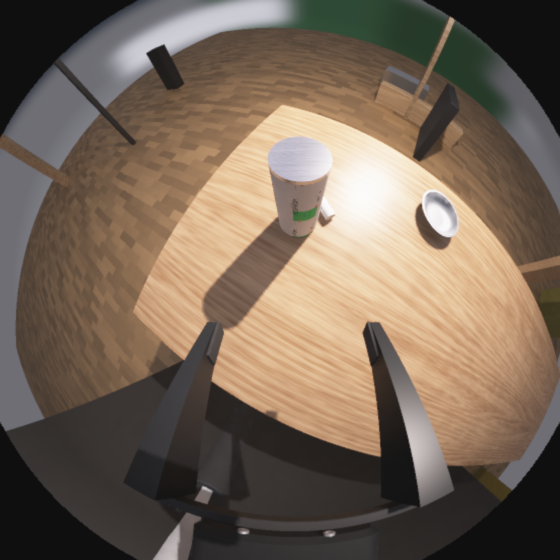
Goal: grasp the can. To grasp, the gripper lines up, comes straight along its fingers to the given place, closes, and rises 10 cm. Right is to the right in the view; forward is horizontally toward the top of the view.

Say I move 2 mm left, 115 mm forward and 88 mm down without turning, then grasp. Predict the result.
It slips out as the fingers close.

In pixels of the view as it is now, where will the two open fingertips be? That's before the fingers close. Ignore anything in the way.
[249, 223] and [331, 222]

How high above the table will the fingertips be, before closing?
37 mm
